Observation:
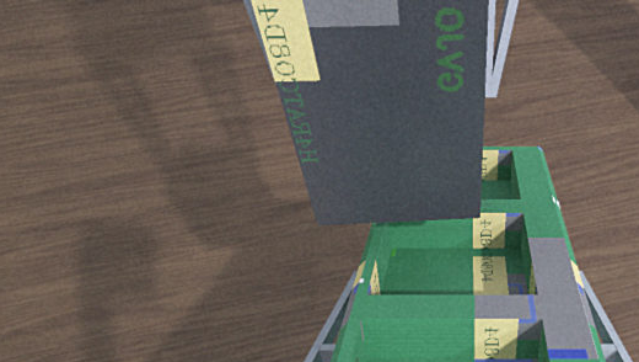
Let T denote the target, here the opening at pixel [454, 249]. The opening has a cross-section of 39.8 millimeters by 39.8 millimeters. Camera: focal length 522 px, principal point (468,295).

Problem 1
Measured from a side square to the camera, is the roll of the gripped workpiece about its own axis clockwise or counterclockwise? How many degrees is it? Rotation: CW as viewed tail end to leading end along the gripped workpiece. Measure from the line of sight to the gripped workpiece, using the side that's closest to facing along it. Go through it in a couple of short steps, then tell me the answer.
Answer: Across its leading end, its midline runs from (328,175) to (471,169)
Square to the camera, that would run from (328,178) to (470,166)
So it's rolled about 4° clockwise
Answer: 4 deg clockwise
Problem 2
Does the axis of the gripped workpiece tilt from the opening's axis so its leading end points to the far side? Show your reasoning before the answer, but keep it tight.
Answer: If it were straight, the gripped workpiece would be seen about 66° from end-on
It's seen about 52° from end-on
Its tail end leans 66 - 52 = 14° to the near side, so its leading end points to the far side
Answer: Yes
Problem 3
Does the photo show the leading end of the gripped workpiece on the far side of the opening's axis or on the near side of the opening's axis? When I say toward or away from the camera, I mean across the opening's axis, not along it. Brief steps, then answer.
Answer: Leading end at (400,172), opening at (454,249)
Gap along the axis ≈ 15.6 mm
Pushed straight in, it lands at (404,224)
Its miss has a component of 27.4 px to the far side
Scale that way ≈ 1.88 px/mm
Offset = 27.4 / 1.88 = 14.6 mm
Answer: Far side
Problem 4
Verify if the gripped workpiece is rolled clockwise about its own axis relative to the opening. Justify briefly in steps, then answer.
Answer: Across its leading end, its midline runs from (328,175) to (471,169)
Matched to the opening, that would run from (329,171) to (471,172)
So it's rolled about 4° counterclockwise
Answer: No
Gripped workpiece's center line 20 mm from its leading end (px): (392,103)
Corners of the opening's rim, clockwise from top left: (387,213), (523,213), (538,294), (366,294)
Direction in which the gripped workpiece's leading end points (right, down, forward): [-0.01, 0.62, 0.78]
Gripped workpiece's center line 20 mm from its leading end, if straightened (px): (393,94)
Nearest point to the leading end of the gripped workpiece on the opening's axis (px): (453,195)
